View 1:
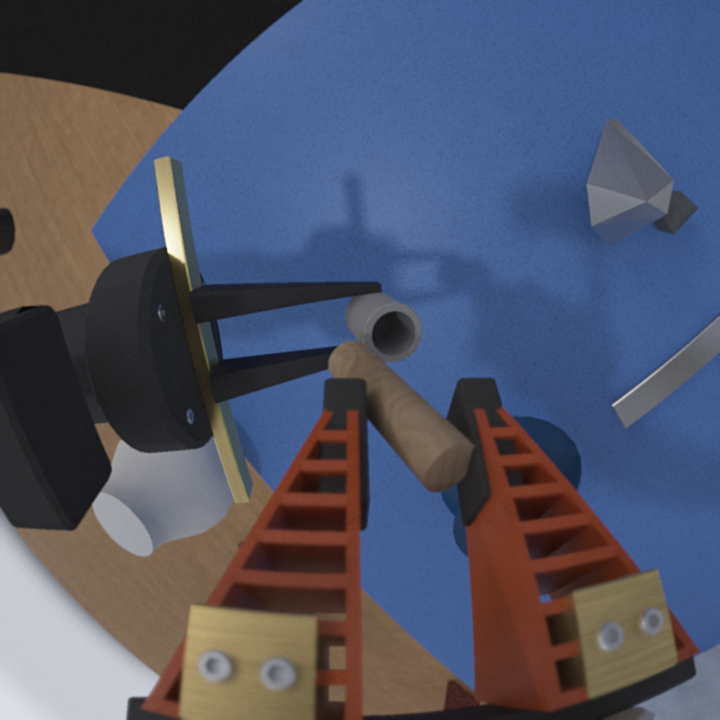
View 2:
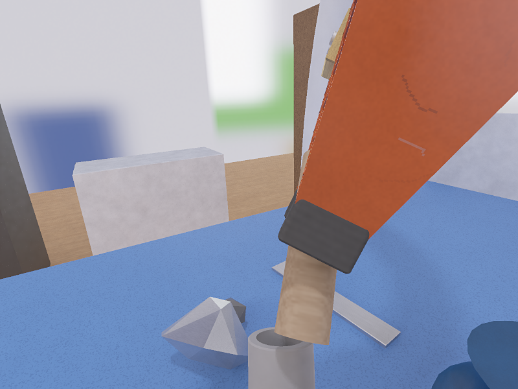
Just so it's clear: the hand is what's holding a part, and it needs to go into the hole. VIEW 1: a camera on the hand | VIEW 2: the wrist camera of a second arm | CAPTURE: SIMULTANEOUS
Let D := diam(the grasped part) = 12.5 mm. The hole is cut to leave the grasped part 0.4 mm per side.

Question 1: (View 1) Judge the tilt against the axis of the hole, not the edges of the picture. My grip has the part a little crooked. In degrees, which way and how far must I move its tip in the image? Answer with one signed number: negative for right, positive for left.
-14°

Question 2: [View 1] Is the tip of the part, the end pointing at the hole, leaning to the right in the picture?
No

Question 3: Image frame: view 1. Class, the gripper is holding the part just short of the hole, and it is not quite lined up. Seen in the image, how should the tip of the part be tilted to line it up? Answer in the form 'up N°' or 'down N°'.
down 10°

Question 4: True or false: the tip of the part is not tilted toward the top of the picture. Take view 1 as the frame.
False

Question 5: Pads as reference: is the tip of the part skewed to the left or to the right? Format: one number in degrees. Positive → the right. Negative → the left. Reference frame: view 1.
-25

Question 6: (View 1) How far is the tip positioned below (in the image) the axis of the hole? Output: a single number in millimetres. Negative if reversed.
5.9

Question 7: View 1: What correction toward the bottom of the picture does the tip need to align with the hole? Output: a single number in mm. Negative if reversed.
-5.9
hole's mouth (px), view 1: (394, 333)
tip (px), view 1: (349, 361)
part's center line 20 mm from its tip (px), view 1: (385, 398)
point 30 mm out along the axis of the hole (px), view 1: (434, 366)
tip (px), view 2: (301, 337)
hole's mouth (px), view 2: (280, 336)
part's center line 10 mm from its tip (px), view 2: (307, 292)
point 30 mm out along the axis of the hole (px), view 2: (277, 228)
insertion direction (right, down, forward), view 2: [0.02, 0.99, -0.13]
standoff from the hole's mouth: 4.8 mm
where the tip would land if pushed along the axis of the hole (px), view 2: (301, 360)
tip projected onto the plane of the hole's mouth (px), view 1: (345, 355)
